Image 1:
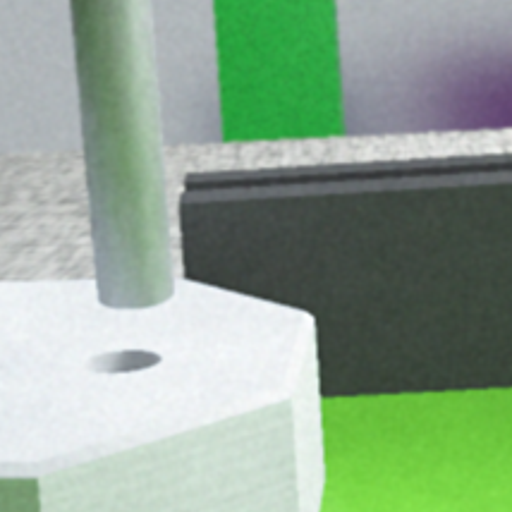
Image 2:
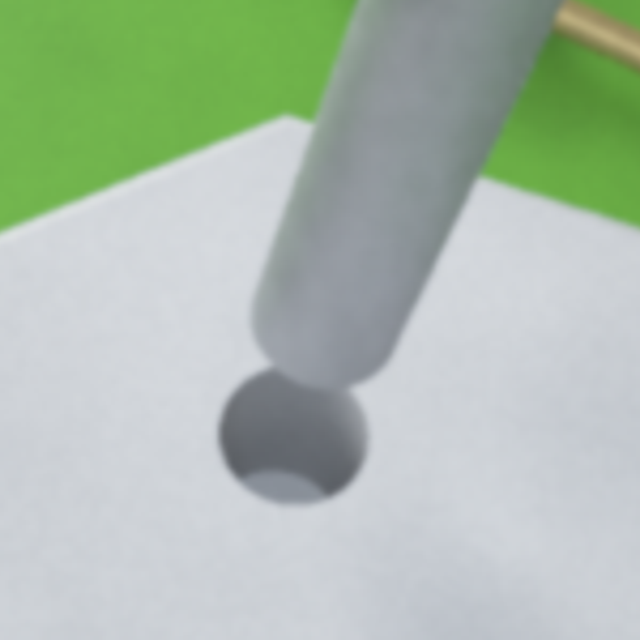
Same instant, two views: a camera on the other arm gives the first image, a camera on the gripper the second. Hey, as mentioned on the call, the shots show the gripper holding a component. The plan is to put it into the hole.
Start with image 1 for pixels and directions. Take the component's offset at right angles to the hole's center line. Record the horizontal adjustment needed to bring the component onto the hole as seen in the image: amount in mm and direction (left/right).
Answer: 2.6 mm left
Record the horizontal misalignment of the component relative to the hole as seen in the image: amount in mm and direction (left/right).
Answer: 2.6 mm right
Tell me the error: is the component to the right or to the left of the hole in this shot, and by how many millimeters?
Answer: To the right, 2.6 millimeters
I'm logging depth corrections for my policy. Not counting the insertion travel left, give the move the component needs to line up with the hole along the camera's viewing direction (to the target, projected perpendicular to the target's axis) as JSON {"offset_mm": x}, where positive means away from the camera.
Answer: {"offset_mm": 4.3}
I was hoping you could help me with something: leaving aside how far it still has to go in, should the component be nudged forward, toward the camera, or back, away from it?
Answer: back
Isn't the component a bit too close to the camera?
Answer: Yes
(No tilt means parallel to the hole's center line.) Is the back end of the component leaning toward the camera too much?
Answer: Yes
